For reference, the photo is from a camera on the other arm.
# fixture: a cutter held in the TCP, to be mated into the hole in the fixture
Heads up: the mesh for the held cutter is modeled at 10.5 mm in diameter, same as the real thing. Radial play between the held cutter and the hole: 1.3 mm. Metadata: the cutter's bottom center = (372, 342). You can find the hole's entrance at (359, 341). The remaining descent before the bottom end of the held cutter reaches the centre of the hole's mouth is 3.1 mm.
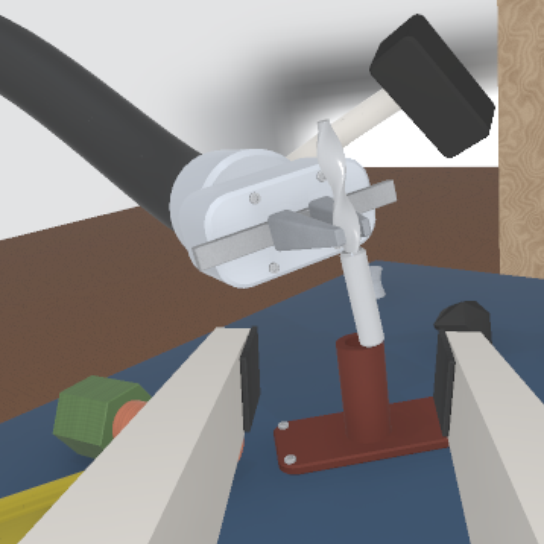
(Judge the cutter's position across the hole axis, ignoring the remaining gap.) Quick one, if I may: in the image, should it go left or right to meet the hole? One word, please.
left
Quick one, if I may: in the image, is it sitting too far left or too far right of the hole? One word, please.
right
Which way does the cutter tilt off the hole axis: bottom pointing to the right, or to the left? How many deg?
7° right
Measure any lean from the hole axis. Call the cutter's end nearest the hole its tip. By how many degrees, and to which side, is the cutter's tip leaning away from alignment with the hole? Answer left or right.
7 degrees, right
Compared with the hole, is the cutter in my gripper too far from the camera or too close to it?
It's too close to the camera.
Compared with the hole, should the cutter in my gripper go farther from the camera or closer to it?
It should go farther from the camera.
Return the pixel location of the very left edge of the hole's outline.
(344, 342)
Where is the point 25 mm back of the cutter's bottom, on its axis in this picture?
(360, 287)
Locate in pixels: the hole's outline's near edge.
(359, 346)
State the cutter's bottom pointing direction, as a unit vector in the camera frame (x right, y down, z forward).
[0.23, 0.89, 0.39]
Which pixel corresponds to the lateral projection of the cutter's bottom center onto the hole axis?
(358, 334)
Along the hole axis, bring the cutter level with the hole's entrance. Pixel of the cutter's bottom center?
(373, 349)
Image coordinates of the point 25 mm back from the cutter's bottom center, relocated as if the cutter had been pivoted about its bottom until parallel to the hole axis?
(367, 286)
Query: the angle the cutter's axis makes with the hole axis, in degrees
7
